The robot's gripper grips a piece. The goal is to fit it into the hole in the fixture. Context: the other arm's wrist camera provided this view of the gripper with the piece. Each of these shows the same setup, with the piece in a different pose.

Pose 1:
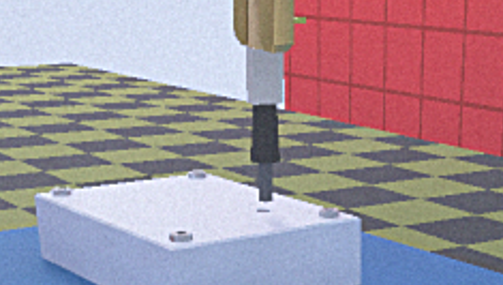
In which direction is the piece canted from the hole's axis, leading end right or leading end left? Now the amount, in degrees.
1.3° left

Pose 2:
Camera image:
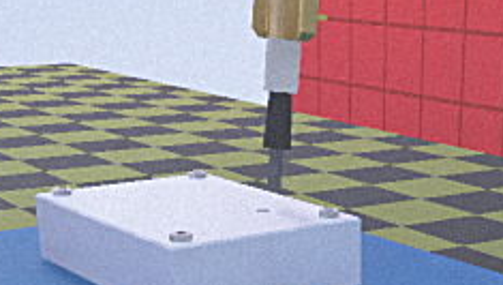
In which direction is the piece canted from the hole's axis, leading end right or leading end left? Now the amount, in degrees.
5.3° left

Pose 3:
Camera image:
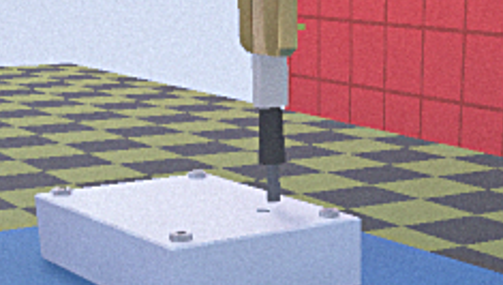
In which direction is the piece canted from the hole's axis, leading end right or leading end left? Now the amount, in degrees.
0.0°

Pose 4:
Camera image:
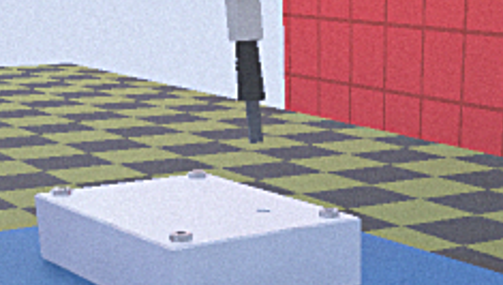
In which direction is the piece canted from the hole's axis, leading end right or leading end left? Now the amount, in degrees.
3.6° right

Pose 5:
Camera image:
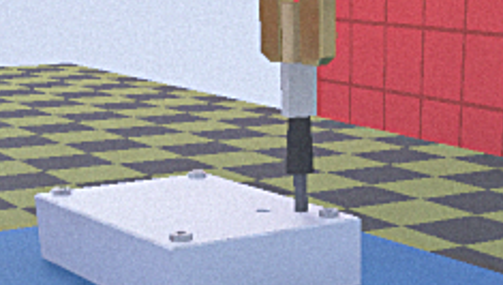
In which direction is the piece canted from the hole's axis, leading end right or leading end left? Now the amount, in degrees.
0.0°

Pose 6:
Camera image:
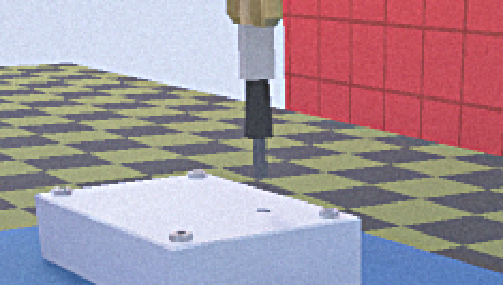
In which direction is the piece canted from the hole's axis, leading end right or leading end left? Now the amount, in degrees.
0.0°

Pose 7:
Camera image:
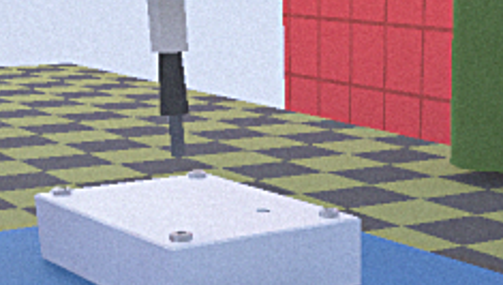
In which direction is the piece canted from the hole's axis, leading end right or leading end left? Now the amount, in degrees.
0.9° right

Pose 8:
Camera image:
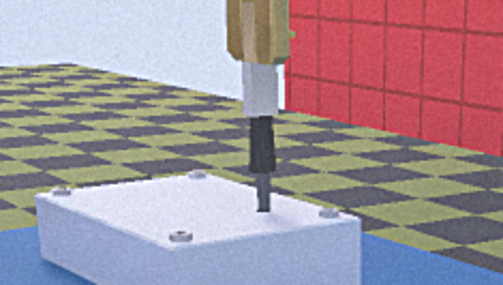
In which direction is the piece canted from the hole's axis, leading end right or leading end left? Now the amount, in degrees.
0.0°
